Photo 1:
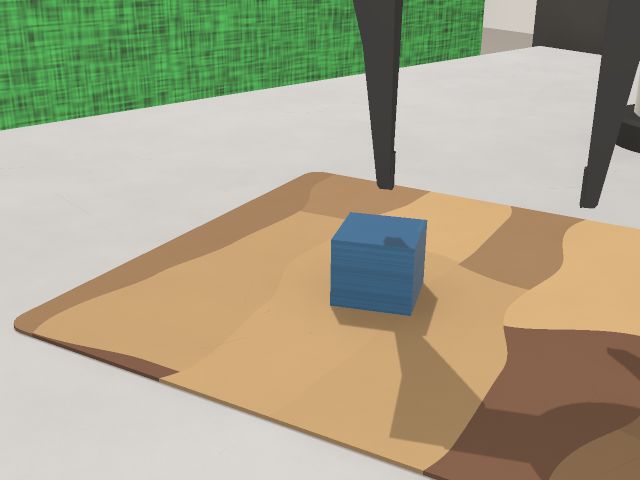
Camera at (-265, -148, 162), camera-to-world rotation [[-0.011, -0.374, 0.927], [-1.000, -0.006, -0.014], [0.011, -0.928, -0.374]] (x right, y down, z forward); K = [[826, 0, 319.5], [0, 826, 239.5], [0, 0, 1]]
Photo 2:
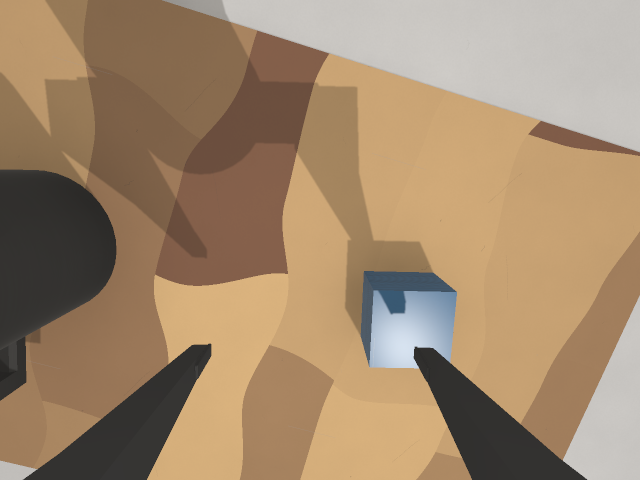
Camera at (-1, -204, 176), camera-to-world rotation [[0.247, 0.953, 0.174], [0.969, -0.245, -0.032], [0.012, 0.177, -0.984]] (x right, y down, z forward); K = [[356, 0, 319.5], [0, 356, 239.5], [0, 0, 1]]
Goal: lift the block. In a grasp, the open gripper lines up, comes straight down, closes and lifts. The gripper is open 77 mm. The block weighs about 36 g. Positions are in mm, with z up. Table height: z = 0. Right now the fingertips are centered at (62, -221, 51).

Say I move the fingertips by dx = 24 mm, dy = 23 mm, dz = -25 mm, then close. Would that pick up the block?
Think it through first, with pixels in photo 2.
Open fingertips: (291, 359) and (458, 361)
Their height above the table: 26 mm
Way in: clear.
The fingers overlap it by 5 mm from their tips.
They meet a corner or a slope.
That's too steep for friction to hold.
Answer: No.

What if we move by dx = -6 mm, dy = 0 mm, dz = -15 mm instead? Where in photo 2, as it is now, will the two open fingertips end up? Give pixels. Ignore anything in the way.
(217, 318) and (401, 321)

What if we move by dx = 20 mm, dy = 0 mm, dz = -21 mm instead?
(238, 367) and (410, 369)

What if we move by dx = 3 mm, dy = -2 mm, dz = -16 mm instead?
(219, 337) and (399, 340)

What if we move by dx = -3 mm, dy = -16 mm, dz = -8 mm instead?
(177, 342) and (368, 345)

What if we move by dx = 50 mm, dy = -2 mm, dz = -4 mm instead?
(246, 454) and (431, 456)

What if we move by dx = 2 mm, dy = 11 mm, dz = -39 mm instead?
(258, 309) and (415, 311)
